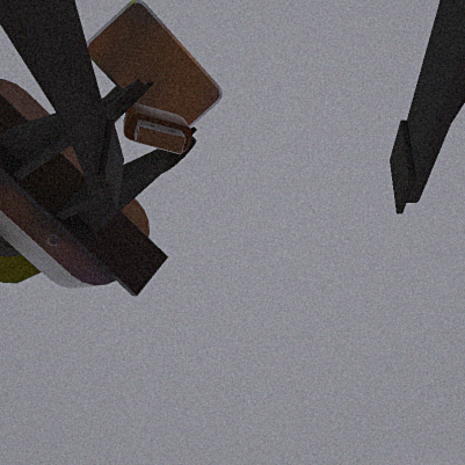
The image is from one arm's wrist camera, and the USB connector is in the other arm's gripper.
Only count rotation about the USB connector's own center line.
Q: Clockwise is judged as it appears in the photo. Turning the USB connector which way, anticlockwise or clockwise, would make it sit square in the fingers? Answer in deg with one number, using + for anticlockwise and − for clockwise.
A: -31
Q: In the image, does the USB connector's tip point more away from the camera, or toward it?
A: Toward
